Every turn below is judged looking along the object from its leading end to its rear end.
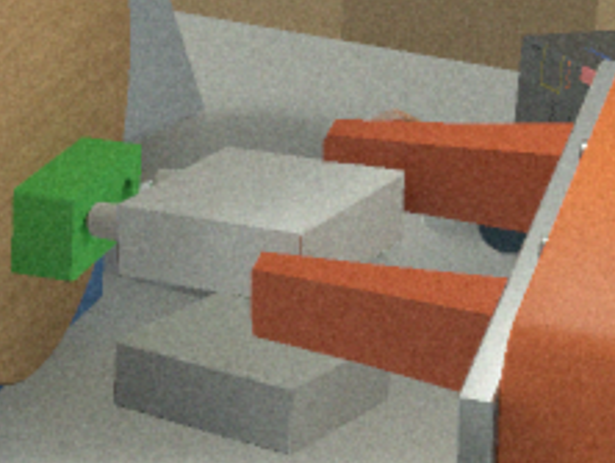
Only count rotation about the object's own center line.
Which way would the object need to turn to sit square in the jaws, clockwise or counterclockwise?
Clockwise

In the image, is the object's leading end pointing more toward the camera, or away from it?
Away
